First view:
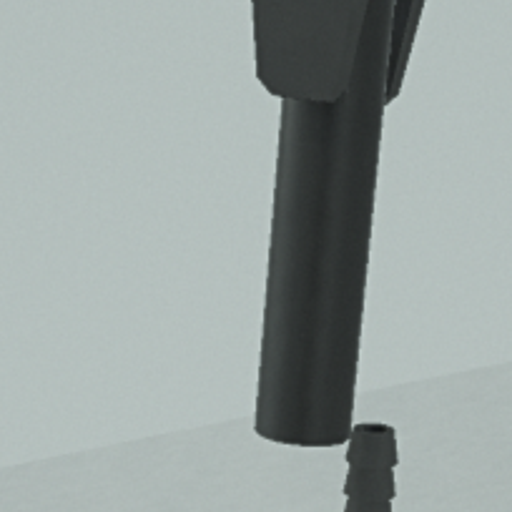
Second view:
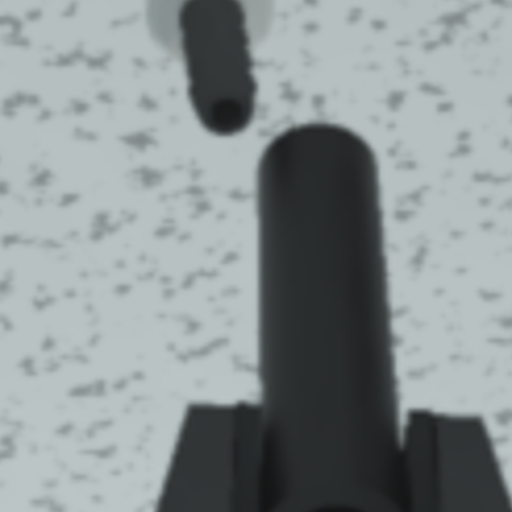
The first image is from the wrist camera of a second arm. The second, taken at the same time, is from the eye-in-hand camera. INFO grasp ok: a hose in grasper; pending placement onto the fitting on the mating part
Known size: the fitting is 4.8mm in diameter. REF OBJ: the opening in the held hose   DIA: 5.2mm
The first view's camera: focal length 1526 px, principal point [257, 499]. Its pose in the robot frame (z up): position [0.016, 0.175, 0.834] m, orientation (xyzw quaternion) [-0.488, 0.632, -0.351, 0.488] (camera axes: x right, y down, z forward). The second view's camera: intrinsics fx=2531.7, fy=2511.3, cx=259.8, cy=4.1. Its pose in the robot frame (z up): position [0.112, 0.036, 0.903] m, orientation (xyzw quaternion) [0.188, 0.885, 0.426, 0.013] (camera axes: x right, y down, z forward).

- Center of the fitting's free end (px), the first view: [373, 428]
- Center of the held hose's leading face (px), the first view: [301, 435]
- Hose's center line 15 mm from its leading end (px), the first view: [318, 261]
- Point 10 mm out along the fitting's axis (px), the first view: [381, 318]
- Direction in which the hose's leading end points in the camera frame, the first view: [-0.08, 0.96, 0.27]
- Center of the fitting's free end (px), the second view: [226, 113]
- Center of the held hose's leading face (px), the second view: [317, 170]
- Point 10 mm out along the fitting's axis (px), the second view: [239, 199]
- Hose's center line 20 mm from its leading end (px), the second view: [326, 352]
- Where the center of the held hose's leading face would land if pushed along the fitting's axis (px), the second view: [316, 166]
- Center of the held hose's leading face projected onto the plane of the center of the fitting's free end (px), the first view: [301, 441]

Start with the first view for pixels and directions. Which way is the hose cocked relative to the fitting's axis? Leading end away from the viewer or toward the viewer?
Toward

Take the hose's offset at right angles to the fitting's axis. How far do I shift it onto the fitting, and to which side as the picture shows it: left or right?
6.2 mm to the right

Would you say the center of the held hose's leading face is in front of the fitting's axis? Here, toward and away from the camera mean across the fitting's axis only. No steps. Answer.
Yes

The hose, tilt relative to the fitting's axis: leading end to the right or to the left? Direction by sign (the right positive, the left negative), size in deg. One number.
-2

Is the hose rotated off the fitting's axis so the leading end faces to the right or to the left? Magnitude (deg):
Left, 2°
